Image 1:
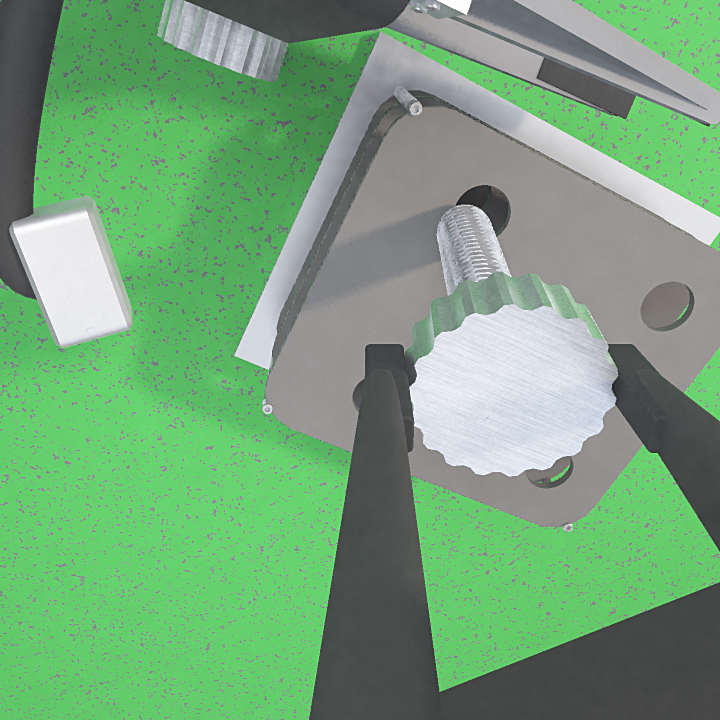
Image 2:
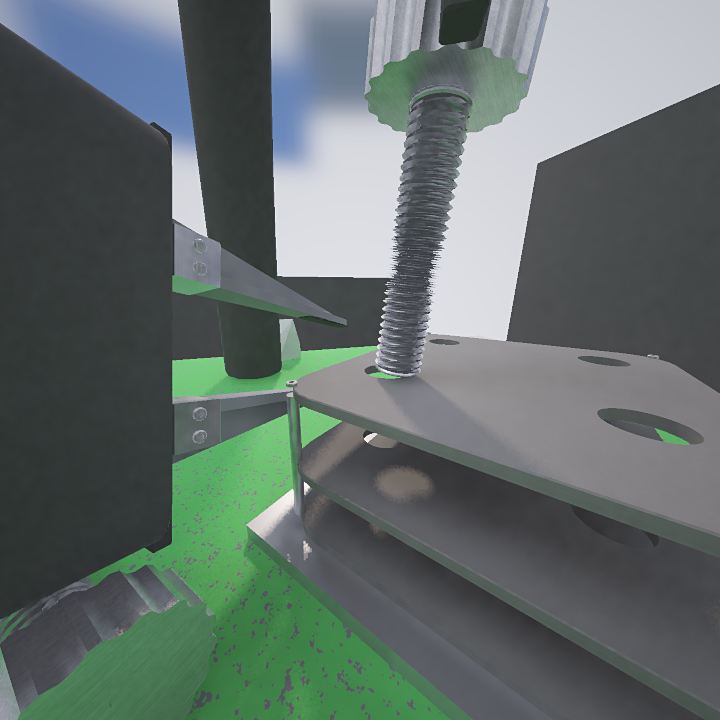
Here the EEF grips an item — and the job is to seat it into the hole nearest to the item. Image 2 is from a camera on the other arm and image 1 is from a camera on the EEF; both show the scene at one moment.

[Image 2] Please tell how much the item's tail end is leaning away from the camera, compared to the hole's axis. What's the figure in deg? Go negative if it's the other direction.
-4
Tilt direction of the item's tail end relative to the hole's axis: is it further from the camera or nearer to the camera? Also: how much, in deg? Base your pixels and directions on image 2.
nearer, 4 deg
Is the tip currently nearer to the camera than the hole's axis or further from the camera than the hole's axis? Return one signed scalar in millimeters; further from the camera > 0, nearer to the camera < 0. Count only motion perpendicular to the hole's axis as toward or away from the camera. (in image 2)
-7.2
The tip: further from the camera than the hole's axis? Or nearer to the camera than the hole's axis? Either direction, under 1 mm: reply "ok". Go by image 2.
nearer
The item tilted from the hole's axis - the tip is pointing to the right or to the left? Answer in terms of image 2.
left
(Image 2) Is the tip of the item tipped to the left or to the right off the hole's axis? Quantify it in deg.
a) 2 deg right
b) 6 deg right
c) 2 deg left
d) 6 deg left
d
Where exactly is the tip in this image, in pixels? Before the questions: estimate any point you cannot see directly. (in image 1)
[463, 229]
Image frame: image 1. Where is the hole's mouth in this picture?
[482, 214]
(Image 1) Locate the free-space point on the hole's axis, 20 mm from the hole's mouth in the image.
[493, 228]
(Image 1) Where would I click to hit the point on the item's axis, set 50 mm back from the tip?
[480, 289]
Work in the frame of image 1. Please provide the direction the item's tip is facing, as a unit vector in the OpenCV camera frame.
[0.03, -0.53, 0.85]
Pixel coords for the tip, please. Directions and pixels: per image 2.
[397, 369]
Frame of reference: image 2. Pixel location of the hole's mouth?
[386, 370]
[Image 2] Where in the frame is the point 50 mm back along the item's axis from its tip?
[417, 243]
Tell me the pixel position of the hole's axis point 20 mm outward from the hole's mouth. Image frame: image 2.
[388, 328]
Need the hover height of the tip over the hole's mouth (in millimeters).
3.4 mm
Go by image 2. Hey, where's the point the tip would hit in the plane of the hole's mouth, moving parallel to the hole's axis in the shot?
[396, 376]
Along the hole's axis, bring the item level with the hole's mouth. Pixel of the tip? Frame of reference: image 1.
[461, 226]
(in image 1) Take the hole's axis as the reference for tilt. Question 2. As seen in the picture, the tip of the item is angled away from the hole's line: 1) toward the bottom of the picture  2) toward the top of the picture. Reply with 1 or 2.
2
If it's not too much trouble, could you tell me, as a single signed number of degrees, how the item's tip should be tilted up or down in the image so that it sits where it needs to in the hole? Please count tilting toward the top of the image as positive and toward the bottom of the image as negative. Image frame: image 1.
-6°
